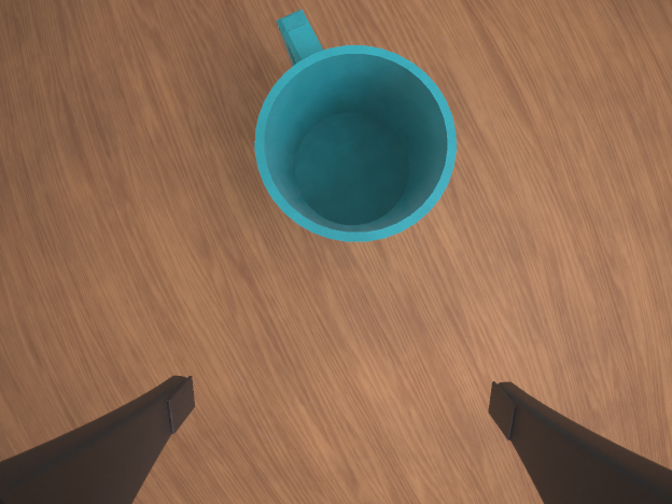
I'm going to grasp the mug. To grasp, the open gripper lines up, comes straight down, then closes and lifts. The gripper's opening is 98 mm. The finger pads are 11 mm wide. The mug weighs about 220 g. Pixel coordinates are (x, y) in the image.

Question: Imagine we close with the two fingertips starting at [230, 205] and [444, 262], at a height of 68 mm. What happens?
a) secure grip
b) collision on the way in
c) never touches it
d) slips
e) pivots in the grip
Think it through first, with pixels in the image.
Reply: Way in: clear.
The fingers overlap it by 30 mm from their tips.
They meet a corner or a slope.
That's too steep for friction to hold.
Answer: d
